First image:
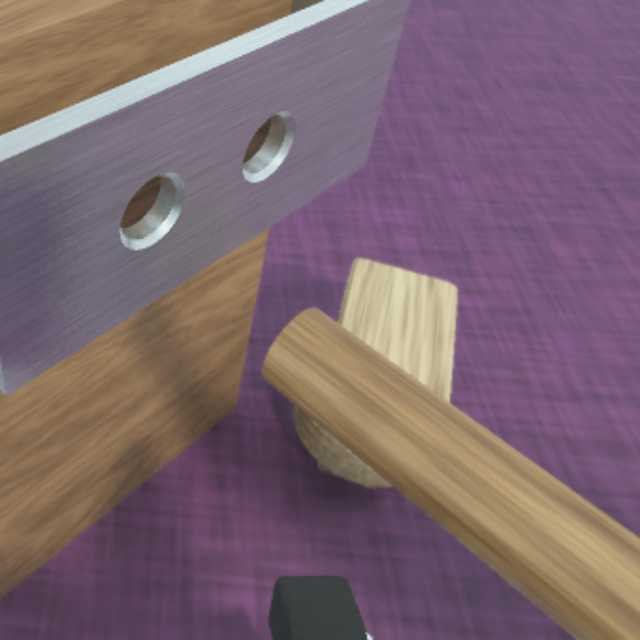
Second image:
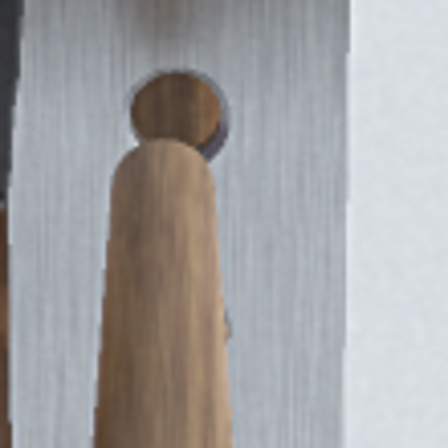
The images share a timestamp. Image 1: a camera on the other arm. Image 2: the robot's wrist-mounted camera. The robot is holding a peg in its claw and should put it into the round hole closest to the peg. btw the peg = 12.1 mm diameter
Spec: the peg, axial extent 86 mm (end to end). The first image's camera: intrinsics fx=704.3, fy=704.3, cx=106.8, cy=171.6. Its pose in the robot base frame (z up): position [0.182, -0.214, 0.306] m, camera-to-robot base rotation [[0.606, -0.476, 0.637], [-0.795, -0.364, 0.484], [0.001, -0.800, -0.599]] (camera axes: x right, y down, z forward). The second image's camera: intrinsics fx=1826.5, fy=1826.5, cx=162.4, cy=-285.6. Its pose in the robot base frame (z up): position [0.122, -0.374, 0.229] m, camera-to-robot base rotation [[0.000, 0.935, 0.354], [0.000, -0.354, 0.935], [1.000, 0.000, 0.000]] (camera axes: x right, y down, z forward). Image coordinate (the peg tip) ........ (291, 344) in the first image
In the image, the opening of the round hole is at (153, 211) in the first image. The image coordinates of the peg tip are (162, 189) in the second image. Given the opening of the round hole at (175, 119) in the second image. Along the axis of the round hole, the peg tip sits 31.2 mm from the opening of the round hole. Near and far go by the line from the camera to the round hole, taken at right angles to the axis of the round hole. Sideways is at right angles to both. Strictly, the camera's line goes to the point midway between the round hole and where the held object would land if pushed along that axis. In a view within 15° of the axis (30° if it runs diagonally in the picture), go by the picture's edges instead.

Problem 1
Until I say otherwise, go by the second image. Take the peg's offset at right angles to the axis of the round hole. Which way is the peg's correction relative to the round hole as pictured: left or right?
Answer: Right
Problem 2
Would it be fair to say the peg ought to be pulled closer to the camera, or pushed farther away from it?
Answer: pushed
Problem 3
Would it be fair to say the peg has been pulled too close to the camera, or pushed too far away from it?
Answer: pulled
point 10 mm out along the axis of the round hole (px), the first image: (197, 243)
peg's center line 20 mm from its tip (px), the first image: (425, 447)
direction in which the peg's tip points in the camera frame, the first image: [-0.64, -0.46, 0.62]
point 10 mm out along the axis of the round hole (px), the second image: (176, 147)
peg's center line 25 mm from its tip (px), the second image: (162, 284)
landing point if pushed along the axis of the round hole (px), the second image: (162, 97)
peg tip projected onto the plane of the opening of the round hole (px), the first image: (139, 227)
